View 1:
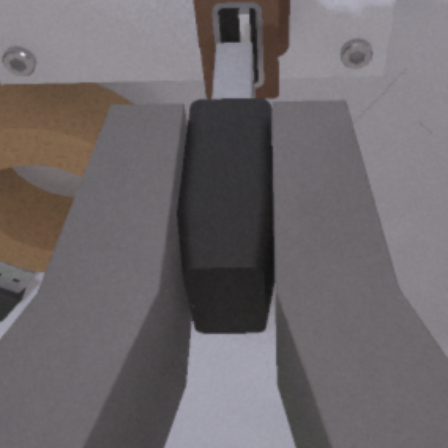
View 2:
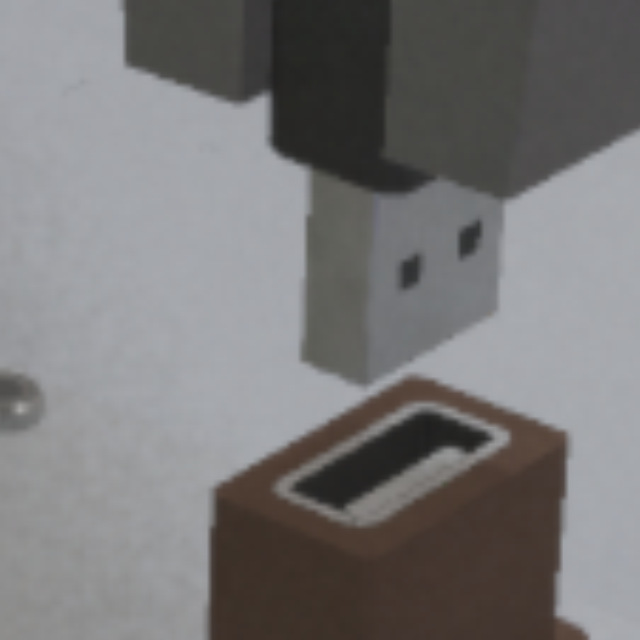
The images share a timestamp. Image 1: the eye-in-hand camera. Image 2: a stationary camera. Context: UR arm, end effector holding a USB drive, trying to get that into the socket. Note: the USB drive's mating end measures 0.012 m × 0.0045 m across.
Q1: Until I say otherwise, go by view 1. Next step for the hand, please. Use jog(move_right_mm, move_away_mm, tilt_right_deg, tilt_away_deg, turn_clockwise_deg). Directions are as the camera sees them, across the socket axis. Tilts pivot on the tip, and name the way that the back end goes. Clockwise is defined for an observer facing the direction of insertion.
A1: jog(0.1, 0.1, 0, 0, 0)
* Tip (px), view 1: (237,80)
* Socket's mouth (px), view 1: (239,47)
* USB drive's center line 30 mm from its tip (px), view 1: (228,272)
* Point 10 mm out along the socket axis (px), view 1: (237,93)
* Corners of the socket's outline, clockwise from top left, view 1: (217,8), (255,7), (258,83), (224,84)
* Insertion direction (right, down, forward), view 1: [0.00, -0.74, 0.67]
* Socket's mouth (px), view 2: (393,463)
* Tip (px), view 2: (399,339)
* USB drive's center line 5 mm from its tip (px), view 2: (404,255)
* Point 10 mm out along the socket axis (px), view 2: (402,298)
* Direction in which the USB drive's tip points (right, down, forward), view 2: [-0.02, 0.90, 0.44]
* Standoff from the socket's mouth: 7.5 mm
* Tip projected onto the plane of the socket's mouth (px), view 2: (393,461)
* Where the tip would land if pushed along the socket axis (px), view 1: (238,47)
